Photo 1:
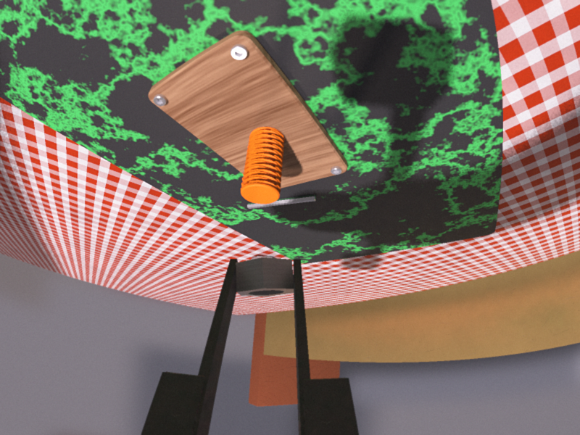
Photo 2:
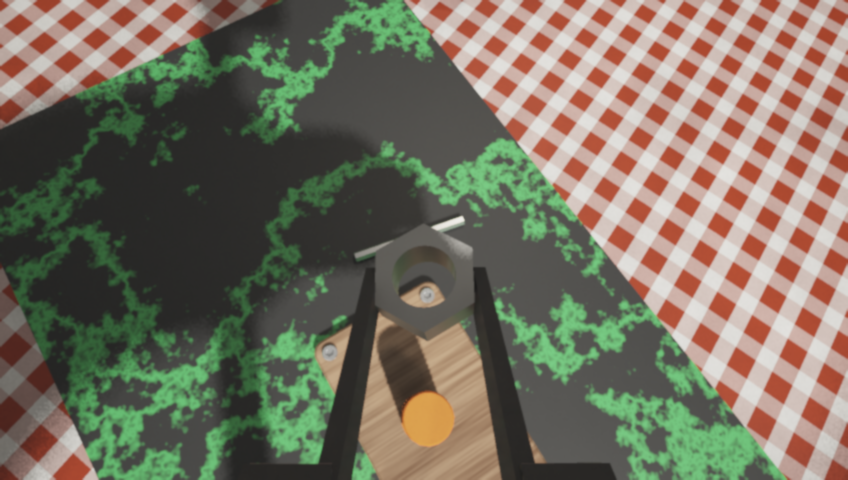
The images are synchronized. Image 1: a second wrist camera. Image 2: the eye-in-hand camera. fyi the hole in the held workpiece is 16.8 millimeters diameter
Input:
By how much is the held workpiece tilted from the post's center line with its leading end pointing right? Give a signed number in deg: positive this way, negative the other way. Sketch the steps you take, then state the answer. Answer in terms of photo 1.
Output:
Leading end at [264, 264]
10 mm back along its center line: [265, 285]
If it were straight, that would be at [262, 285]
The difference has a component of 2.9 px right
At about 2.14 px/mm, that's 2.9 / 2.14 = 1.4 mm
Its tail end leans asin(1.4 / 10) = 8° that way, so its leading end points left
=> -8

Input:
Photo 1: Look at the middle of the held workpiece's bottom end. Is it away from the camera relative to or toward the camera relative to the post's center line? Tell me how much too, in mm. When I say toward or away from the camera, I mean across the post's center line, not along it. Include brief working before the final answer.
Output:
Leading end at [264, 264], post at [260, 195]
Gap along the axis ≈ 18.0 mm
Pushed straight on, it lands at [267, 229]
Its miss has a component of 33.0 px away from the camera
Scale that way ≈ 0.95 px/mm
Offset = 33.0 / 0.95 = 34.7 mm
=> Away, 34.7 mm

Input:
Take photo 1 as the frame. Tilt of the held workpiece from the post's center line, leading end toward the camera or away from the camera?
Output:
Toward
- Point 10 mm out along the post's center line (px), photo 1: [257, 218]
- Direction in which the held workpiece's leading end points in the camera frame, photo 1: [-0.07, -0.93, 0.36]
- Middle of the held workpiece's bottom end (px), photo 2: [427, 289]
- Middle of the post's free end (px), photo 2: [428, 418]
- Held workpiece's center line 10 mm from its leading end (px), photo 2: [424, 279]
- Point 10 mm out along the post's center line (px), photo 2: [430, 419]
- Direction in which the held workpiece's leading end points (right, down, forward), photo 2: [0.07, 0.36, 0.93]
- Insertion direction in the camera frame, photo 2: [-0.06, 0.31, 0.95]
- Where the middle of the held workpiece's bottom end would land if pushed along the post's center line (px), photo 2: [423, 301]
